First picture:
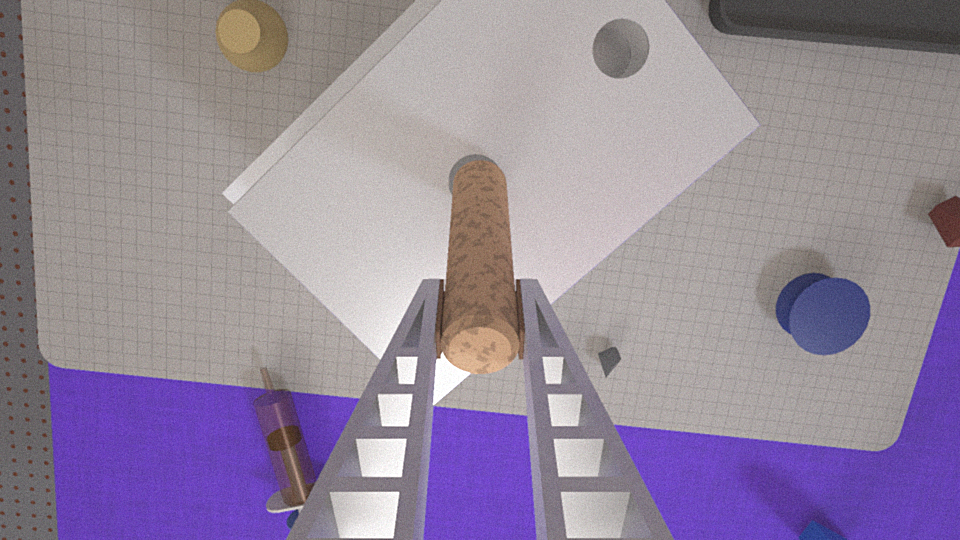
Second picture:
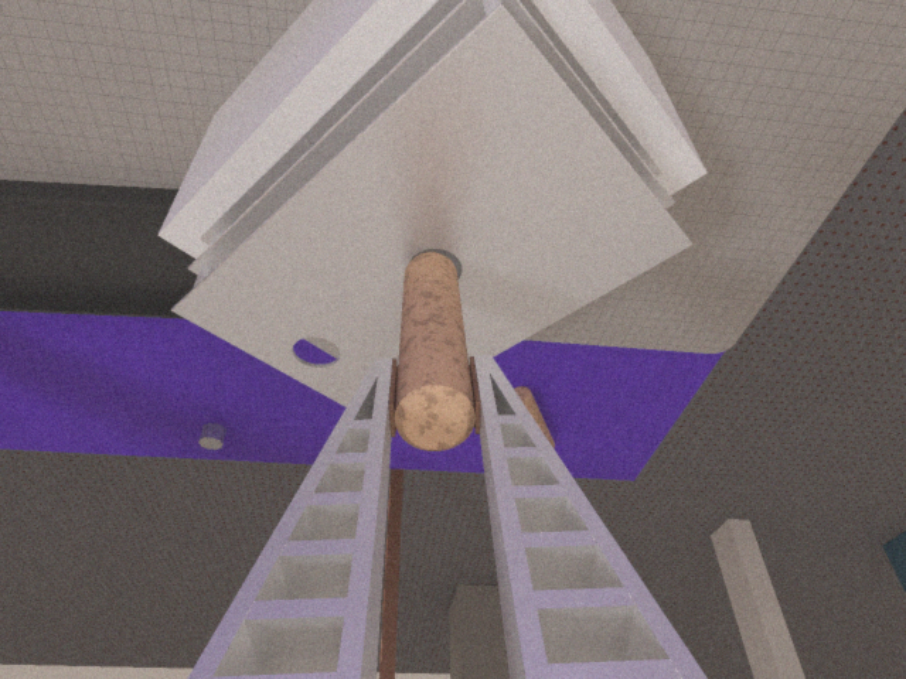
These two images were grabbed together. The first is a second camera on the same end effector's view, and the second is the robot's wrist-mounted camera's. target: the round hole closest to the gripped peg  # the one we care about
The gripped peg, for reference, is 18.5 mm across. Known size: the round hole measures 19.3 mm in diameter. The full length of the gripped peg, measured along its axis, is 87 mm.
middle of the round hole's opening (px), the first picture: (475, 181)
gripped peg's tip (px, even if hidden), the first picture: (480, 182)
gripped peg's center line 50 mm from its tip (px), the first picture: (480, 261)
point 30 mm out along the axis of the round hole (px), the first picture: (477, 192)
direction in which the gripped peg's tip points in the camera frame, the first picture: [0.00, -0.56, 0.83]
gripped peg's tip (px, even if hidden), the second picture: (430, 275)
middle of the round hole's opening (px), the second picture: (434, 269)
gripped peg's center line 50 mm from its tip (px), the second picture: (432, 344)
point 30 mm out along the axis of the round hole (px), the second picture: (434, 333)
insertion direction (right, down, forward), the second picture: [-0.01, -0.75, 0.66]
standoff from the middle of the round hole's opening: 2.6 mm
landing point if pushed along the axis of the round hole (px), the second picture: (430, 270)
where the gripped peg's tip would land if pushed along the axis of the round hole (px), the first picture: (479, 181)
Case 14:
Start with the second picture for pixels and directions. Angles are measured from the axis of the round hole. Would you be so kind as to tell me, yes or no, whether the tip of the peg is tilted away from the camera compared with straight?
Yes
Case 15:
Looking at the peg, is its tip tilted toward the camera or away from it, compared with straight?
away
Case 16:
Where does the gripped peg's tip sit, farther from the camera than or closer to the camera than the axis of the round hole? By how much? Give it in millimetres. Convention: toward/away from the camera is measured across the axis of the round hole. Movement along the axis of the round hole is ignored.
farther, 0.2 mm
